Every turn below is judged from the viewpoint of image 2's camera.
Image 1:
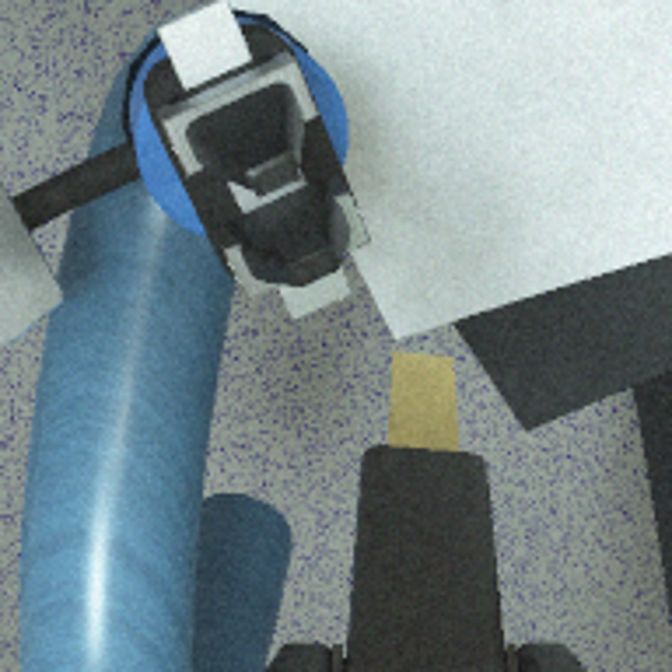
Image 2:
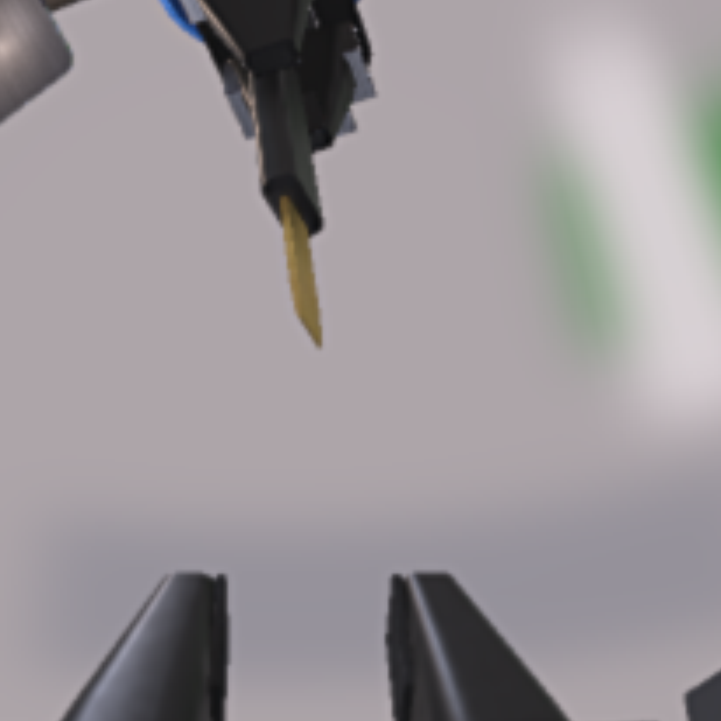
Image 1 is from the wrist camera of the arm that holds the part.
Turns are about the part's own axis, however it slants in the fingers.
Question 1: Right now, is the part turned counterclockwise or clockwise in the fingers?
Counterclockwise
